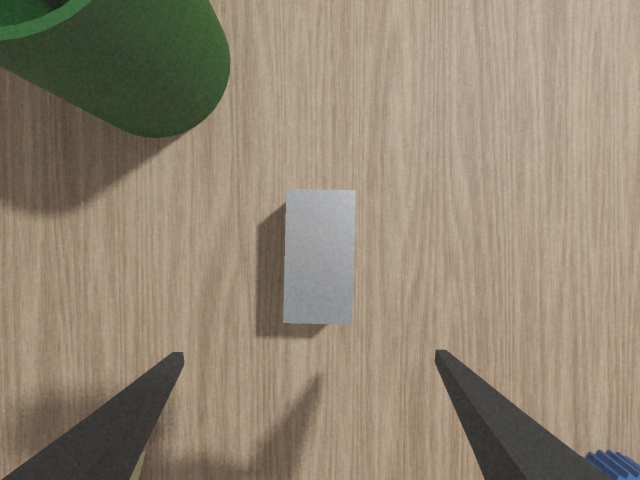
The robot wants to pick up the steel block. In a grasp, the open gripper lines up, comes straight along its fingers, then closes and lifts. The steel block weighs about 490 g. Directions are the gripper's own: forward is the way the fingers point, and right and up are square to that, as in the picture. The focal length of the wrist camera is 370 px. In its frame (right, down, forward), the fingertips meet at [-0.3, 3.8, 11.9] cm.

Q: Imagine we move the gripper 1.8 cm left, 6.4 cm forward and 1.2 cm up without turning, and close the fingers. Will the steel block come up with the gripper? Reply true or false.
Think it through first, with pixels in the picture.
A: Open fingertips: [189, 258] and [358, 257]
Their height above the table: 1.9 cm
Way in: clear.
The fingers overlap it by 1.9 cm from their tips.
Width at the pads: 2.9 cm
Once gripped, the pads press on it head-on.
Weight: about 490 g
Center of mass: [319, 254]
The pads can hold that.
Answer: true
